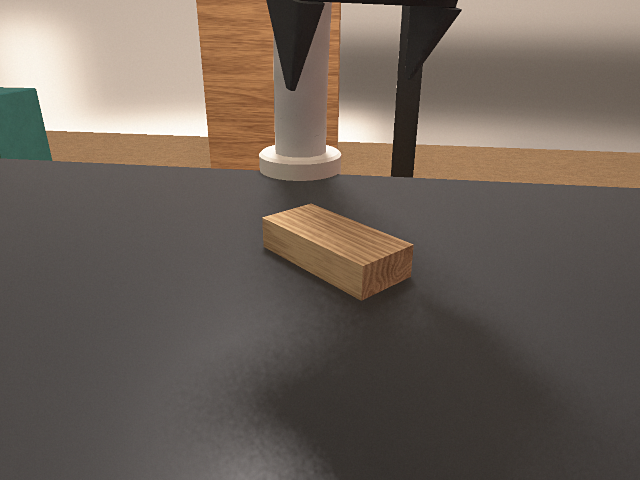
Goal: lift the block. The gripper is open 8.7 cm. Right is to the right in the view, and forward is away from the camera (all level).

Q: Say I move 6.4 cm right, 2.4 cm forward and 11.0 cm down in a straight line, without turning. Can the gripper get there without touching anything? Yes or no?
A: No
